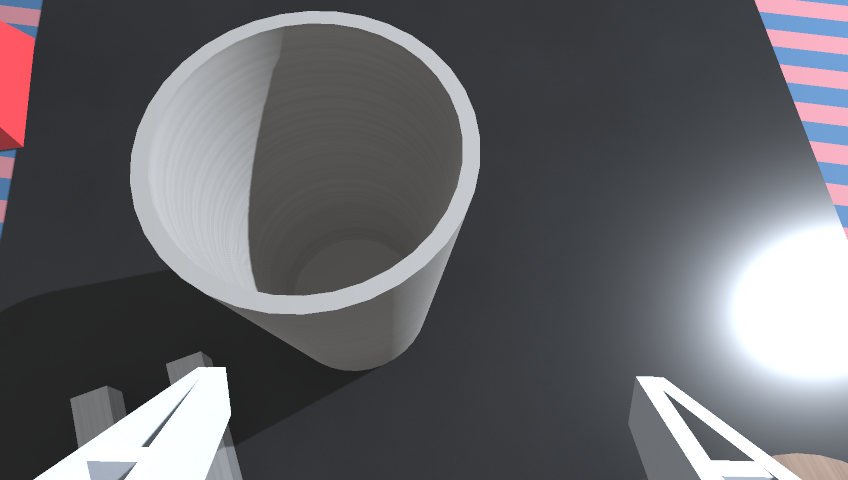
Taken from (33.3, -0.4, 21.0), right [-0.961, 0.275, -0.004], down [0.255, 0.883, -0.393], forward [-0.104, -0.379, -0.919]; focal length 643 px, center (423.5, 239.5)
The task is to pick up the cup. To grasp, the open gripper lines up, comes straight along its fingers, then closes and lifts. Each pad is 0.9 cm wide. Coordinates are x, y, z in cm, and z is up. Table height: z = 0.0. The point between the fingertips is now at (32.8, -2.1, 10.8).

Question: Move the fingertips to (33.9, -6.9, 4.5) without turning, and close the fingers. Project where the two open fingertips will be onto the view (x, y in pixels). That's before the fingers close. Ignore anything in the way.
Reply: (226, 272) and (456, 277)

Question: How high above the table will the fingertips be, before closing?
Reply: 4.5 cm

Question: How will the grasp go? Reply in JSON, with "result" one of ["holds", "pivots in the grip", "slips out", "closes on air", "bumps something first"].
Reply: {"result": "holds"}
